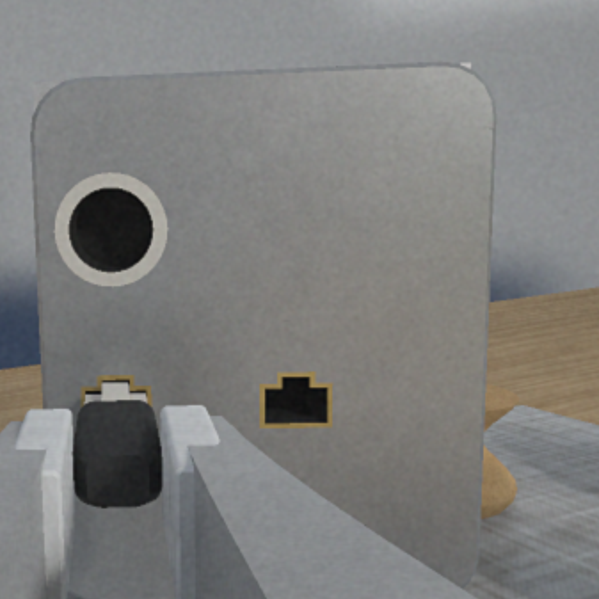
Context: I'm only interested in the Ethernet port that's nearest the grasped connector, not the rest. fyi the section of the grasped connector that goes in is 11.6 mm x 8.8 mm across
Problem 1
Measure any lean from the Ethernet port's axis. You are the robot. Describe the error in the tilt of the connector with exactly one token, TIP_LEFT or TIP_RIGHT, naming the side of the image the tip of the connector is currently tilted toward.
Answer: TIP_LEFT
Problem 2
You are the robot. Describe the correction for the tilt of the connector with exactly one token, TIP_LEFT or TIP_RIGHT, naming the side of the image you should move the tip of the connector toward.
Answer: TIP_RIGHT
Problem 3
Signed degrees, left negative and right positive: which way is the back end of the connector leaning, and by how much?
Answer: +4°
